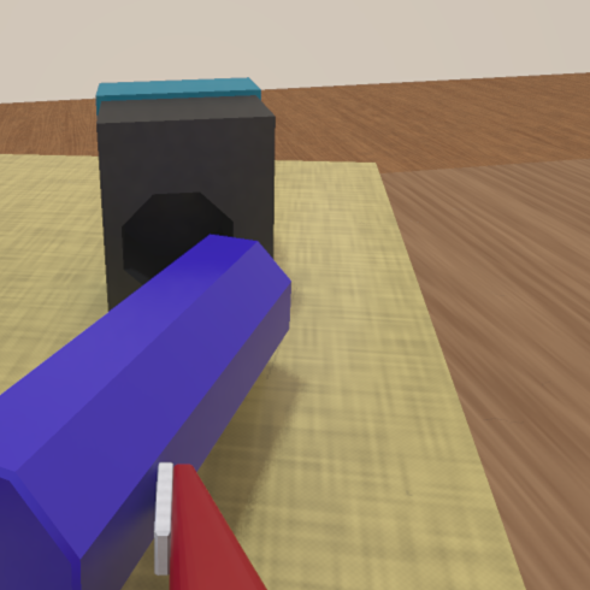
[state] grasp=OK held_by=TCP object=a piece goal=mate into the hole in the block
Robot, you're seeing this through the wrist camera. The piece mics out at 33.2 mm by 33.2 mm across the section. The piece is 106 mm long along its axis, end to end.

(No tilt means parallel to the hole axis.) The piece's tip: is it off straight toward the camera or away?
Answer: Away, by 11°.

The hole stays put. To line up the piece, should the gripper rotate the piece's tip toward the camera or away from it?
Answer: Rotate the tip 11° toward the camera.

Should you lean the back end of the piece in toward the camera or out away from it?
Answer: away

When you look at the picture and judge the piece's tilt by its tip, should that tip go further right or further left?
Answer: The tip should go further left.

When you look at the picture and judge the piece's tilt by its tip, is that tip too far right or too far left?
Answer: The tip is too far right.

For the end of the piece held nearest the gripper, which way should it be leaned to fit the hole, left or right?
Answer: right

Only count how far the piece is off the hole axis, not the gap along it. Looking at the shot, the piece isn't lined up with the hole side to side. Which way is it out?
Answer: Right

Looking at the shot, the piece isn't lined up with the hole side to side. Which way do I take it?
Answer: Left

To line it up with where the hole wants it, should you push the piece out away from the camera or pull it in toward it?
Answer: Pull in

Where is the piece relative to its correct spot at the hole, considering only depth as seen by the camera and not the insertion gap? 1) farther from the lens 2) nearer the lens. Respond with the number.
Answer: 1

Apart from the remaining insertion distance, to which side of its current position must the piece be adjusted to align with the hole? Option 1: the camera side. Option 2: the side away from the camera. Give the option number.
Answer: 1
